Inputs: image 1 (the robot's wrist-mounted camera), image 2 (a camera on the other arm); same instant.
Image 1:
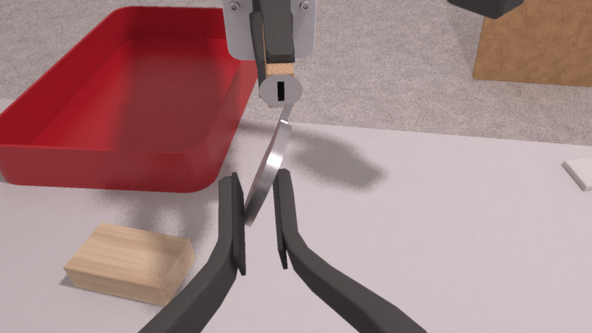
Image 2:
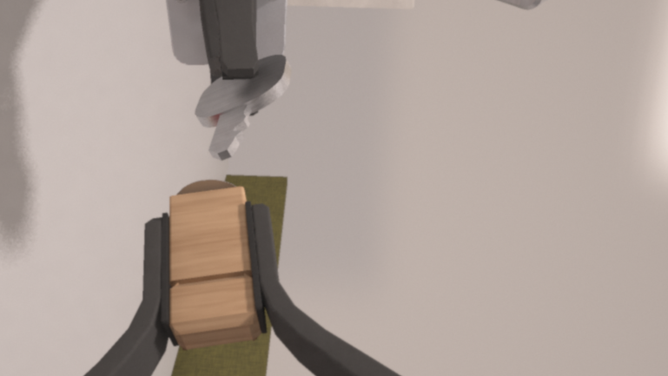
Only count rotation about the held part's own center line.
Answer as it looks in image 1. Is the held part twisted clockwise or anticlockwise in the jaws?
clockwise

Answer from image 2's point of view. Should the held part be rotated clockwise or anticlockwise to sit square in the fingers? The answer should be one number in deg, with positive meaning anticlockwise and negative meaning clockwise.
-29

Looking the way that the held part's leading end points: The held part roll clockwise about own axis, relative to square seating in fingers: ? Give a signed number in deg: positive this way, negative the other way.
29
